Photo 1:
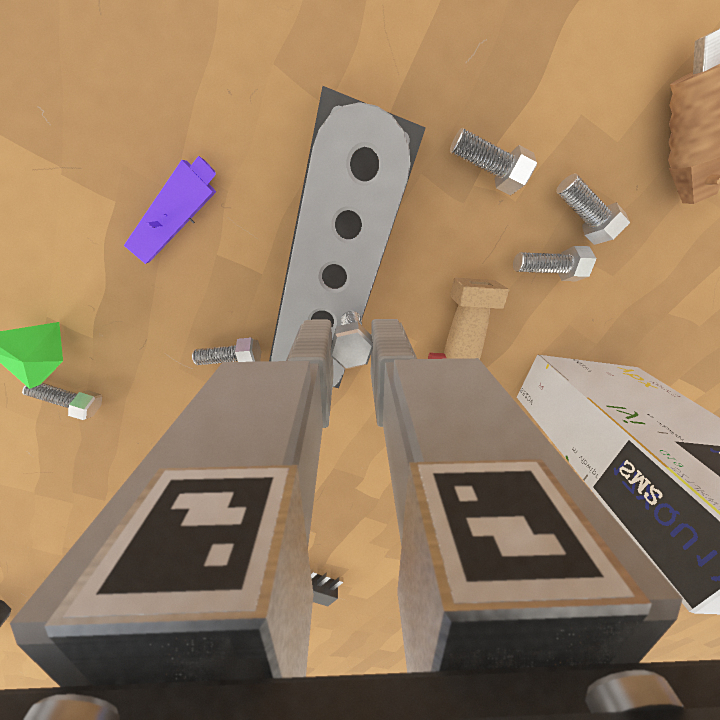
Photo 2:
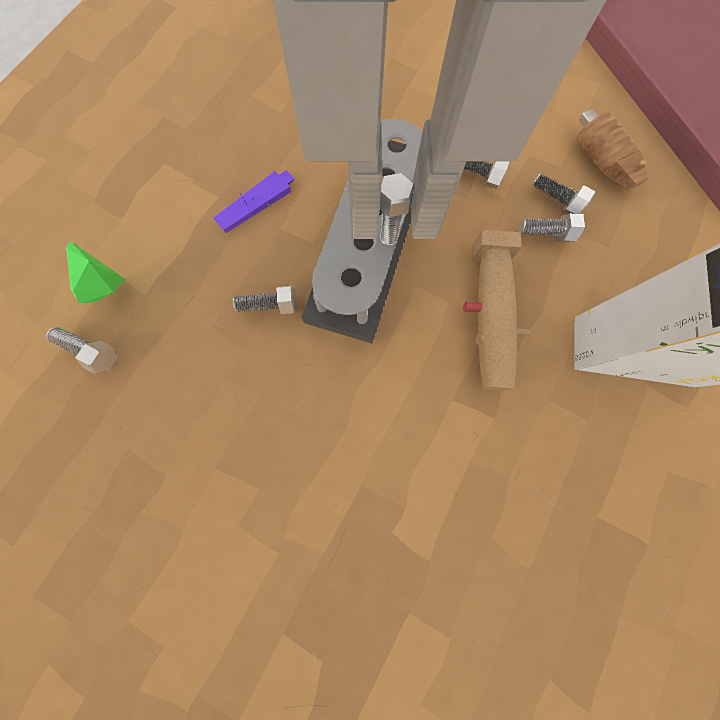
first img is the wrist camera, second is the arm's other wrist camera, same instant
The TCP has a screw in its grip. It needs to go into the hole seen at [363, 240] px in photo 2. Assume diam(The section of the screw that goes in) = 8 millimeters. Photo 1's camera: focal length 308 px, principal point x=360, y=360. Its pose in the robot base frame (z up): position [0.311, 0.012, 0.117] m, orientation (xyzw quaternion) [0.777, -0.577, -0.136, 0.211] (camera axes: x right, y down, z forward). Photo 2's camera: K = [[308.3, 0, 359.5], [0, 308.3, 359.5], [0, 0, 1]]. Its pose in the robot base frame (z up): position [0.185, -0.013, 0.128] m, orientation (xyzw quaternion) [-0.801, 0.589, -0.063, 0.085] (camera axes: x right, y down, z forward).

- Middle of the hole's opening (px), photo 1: x=322, y=322
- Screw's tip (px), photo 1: x=351, y=319
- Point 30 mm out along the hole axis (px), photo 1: x=314, y=359
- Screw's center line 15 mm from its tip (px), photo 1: x=351, y=334
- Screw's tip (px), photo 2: x=389, y=238
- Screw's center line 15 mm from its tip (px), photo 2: x=392, y=214
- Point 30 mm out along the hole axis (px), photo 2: x=364, y=190
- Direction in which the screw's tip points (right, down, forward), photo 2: [0.00, 0.26, 0.97]
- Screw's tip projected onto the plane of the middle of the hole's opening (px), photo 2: x=388, y=238
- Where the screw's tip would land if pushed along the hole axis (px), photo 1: x=351, y=319
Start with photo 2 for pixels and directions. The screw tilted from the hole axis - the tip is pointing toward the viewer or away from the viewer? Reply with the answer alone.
Toward
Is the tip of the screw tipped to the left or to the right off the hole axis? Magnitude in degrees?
0 degrees
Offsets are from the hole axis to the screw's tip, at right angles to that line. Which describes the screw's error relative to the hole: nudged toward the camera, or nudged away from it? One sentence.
It's nudged away from the camera.
